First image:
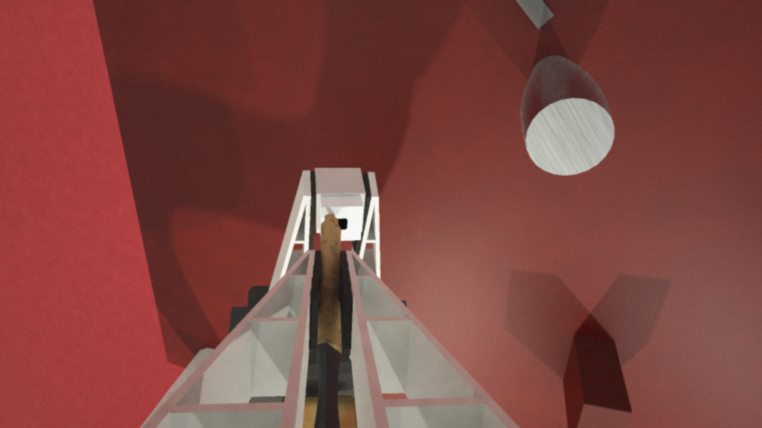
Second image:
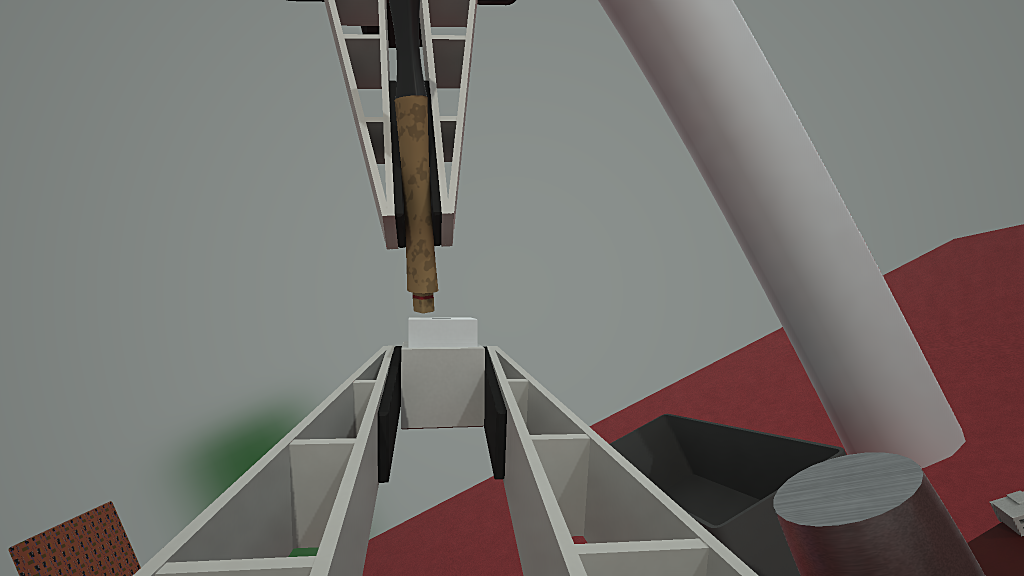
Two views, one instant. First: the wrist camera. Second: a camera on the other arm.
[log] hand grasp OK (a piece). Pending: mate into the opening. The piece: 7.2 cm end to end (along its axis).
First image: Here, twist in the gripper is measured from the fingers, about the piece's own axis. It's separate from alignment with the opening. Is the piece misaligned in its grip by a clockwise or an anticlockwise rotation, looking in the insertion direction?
Anticlockwise
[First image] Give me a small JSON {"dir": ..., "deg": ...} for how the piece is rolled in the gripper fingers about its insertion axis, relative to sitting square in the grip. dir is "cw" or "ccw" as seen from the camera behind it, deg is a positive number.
{"dir": "ccw", "deg": 30}
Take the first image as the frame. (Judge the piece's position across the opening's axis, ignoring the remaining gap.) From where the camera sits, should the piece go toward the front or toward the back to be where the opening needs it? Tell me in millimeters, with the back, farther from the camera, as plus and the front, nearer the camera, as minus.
+5.0 mm
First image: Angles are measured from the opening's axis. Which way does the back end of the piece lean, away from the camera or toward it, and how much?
Away from the camera, 10 degrees.
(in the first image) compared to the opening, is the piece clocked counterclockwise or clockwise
counterclockwise
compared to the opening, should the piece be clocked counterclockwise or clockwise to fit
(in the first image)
clockwise
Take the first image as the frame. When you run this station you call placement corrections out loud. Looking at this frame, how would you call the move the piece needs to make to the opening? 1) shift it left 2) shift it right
2
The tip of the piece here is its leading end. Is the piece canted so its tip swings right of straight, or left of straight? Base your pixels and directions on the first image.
Right
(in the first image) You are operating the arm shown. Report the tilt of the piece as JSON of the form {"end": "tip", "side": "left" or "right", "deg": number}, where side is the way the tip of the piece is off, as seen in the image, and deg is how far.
{"end": "tip", "side": "right", "deg": 5}
